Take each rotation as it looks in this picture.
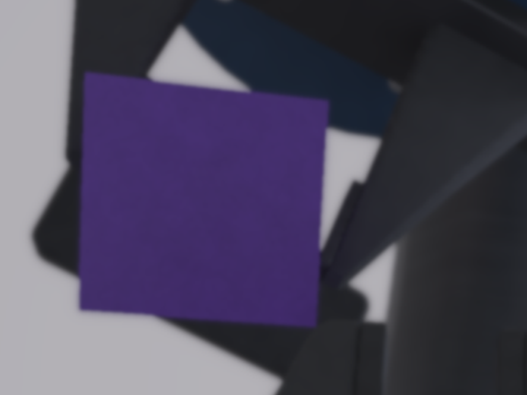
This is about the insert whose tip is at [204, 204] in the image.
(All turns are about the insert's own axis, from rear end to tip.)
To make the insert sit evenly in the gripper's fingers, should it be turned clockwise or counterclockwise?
clockwise
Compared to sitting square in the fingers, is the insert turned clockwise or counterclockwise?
counterclockwise
